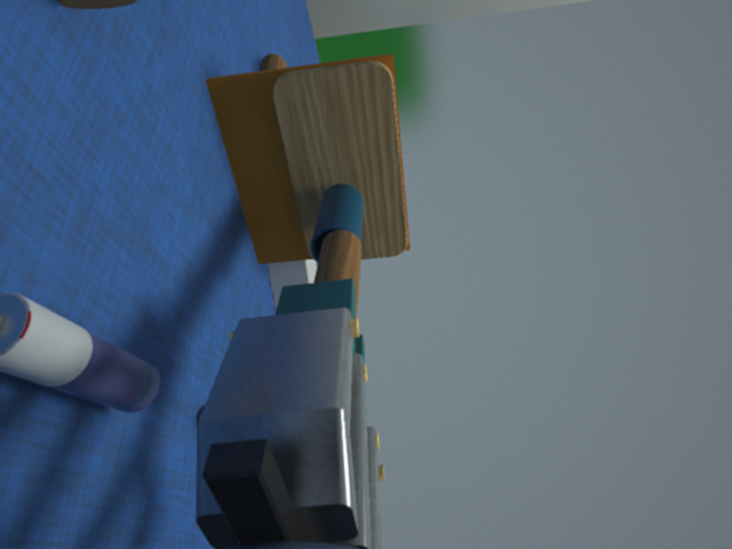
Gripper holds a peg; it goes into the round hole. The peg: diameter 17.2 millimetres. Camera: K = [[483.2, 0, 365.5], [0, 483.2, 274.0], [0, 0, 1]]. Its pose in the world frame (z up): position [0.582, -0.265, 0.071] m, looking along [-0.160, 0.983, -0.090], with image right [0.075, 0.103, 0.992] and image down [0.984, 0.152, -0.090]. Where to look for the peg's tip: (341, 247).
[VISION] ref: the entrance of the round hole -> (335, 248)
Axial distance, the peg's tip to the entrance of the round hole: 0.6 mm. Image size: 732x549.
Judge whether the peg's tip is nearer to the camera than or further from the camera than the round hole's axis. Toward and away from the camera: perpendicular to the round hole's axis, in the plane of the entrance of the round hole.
Nearer
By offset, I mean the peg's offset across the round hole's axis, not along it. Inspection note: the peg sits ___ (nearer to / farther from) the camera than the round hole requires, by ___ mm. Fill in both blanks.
Nearer to, 1.3 mm
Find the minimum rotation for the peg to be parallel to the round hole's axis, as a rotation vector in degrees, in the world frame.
[0, 0, 3]
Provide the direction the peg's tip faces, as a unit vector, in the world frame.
[-0.63, 0.78, -0.01]
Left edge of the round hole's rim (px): (313, 245)
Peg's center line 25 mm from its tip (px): (337, 277)
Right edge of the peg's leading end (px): (361, 250)
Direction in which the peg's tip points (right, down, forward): [0.02, -0.50, 0.86]
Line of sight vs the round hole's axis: 30°
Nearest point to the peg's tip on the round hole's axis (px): (335, 249)
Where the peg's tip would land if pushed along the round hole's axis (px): (341, 247)
